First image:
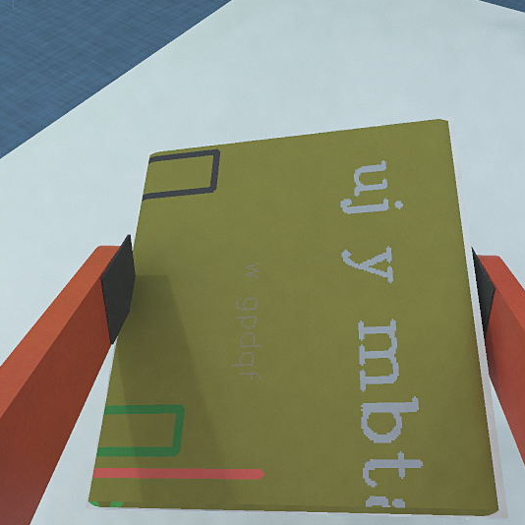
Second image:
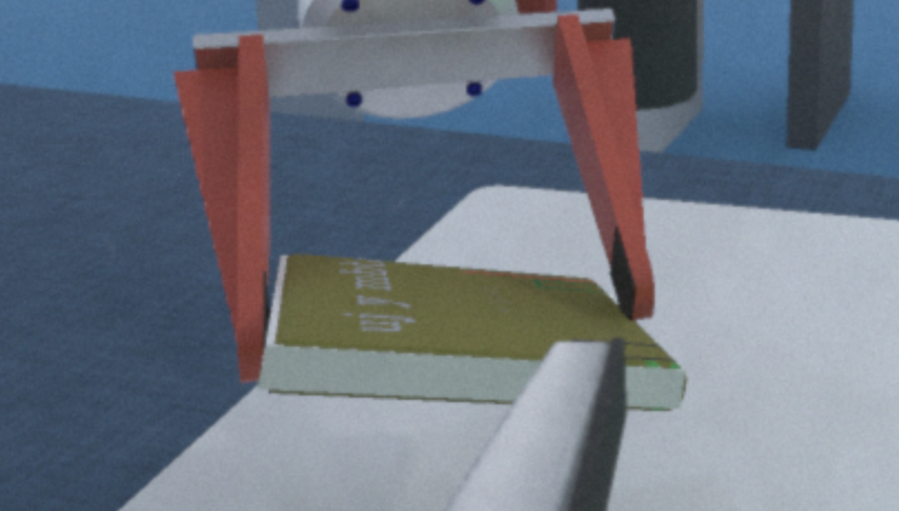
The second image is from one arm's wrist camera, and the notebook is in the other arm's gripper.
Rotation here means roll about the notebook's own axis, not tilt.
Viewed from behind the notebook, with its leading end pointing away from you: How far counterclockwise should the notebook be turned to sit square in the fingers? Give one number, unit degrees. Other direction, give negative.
-13
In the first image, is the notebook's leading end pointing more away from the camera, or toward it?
away
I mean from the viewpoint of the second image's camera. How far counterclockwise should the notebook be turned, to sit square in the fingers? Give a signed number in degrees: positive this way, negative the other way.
13
